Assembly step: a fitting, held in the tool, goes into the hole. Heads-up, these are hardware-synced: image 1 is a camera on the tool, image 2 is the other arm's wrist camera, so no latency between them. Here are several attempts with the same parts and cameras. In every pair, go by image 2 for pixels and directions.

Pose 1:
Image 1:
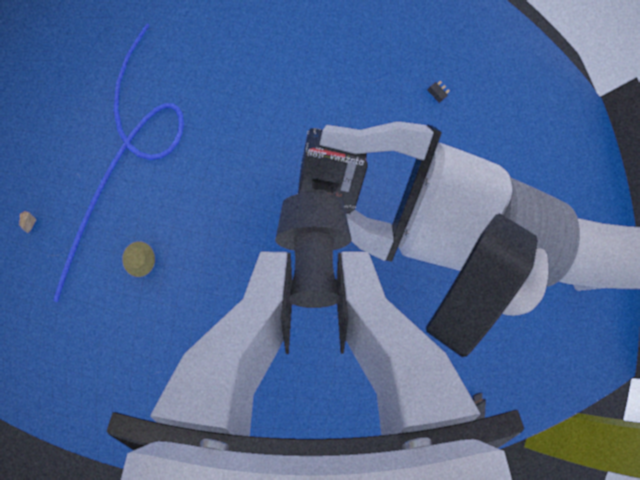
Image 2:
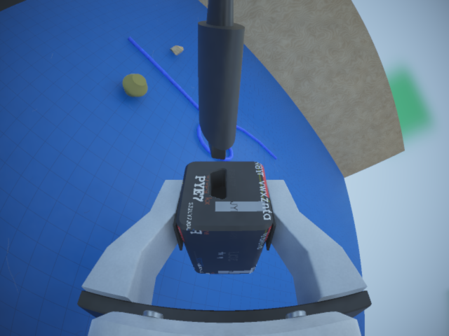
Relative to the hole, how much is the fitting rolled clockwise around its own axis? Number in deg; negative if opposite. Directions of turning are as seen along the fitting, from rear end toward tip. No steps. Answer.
-11
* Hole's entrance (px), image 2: (217, 182)

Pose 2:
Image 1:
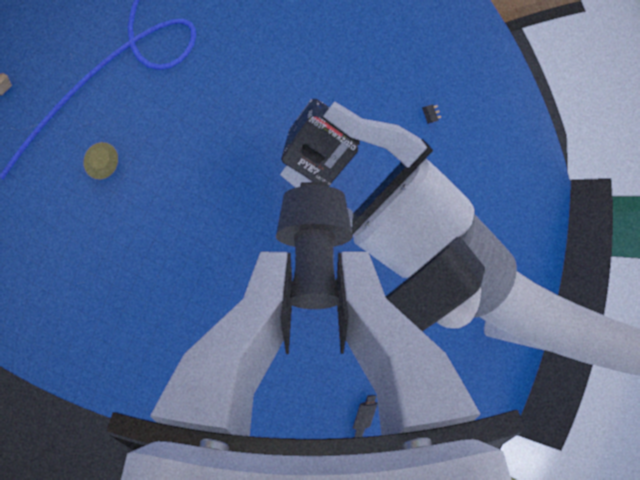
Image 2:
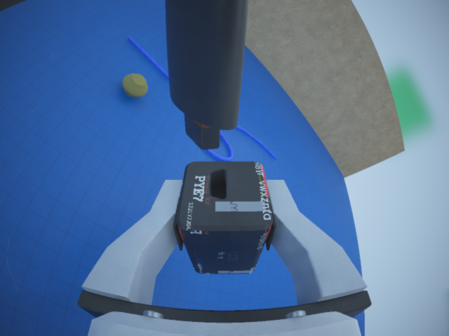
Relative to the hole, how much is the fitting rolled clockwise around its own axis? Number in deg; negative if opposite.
-35
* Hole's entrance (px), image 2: (217, 182)

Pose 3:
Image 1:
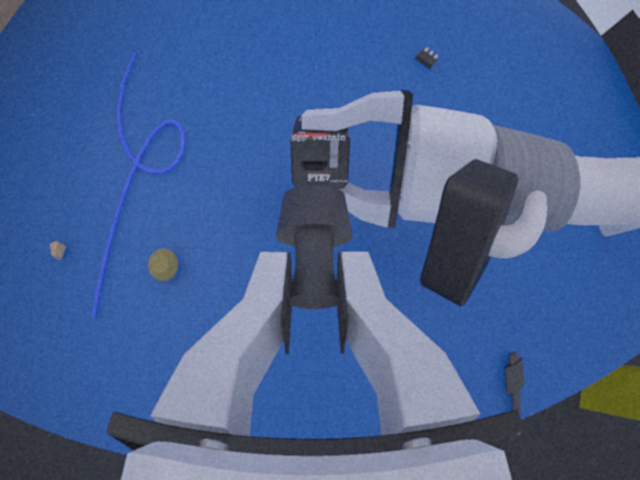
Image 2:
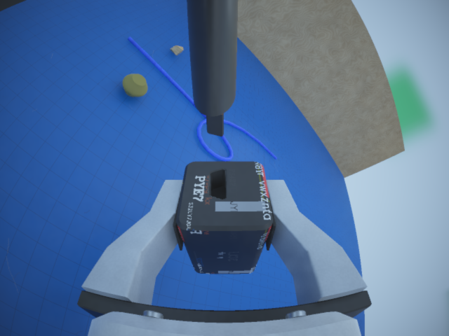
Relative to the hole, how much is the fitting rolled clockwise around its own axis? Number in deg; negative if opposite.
0
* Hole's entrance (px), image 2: (217, 182)

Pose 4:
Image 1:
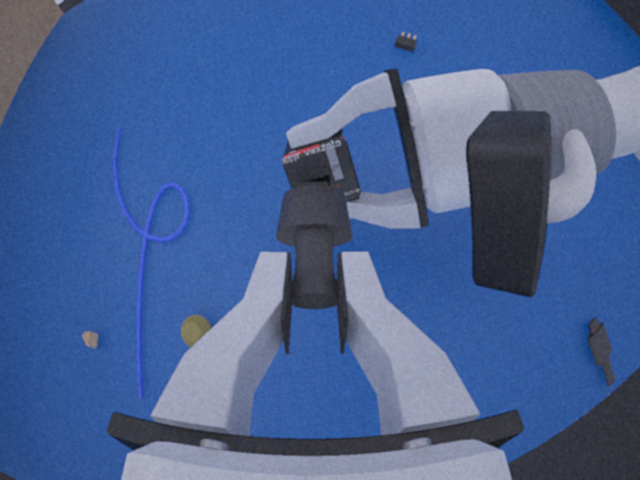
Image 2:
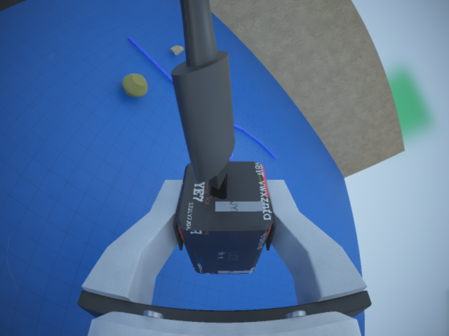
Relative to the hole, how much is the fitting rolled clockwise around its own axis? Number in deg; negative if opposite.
18
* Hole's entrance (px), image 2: (217, 182)

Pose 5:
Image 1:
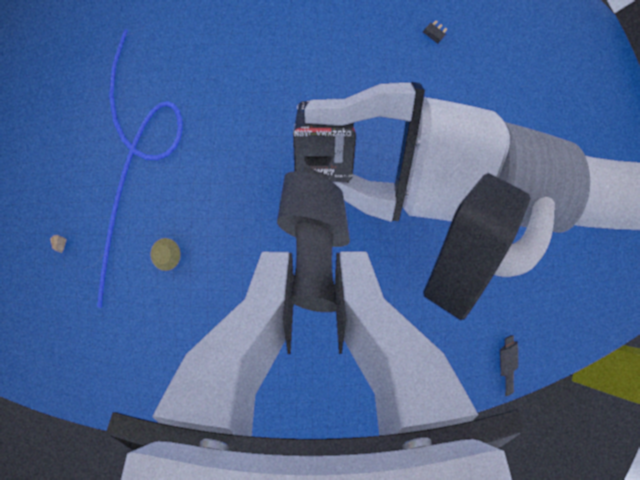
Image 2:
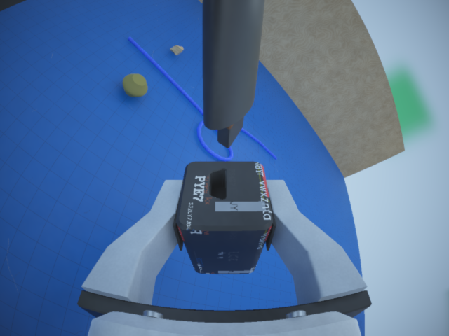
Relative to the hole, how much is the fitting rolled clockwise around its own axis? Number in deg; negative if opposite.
22
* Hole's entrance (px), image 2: (217, 182)
